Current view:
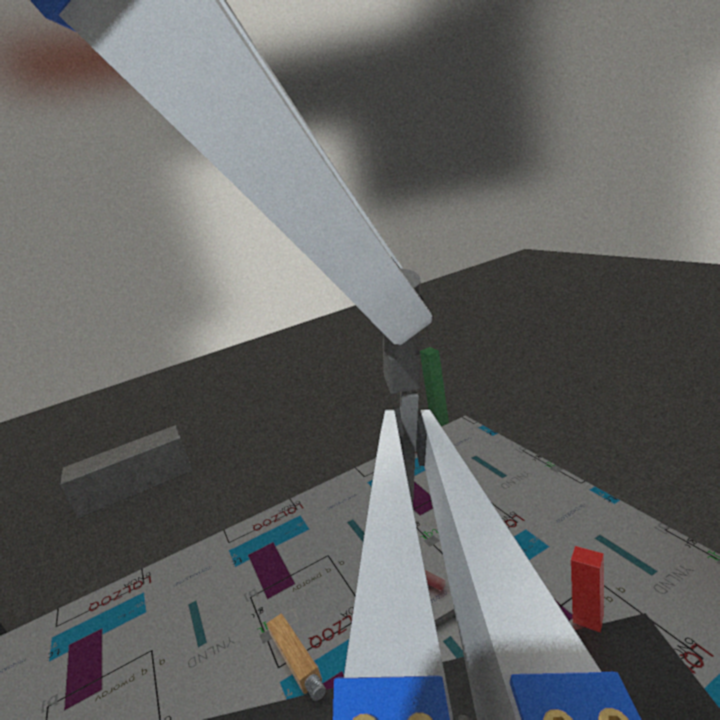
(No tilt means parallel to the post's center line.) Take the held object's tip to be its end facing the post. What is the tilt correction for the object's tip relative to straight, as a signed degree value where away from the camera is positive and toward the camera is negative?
-19°

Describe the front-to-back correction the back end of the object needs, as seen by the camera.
Leaning away from the camera

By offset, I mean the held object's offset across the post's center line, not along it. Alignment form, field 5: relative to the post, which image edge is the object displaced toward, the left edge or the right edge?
Left edge

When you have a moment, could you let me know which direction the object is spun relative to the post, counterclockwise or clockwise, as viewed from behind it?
Counterclockwise

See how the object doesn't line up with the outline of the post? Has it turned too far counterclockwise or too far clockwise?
counterclockwise

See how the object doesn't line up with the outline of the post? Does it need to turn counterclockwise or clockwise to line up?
clockwise

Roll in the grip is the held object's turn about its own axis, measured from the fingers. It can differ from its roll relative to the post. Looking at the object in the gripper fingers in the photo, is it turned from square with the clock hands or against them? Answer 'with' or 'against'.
against

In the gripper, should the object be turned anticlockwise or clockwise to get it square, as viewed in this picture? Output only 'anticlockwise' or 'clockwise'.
clockwise
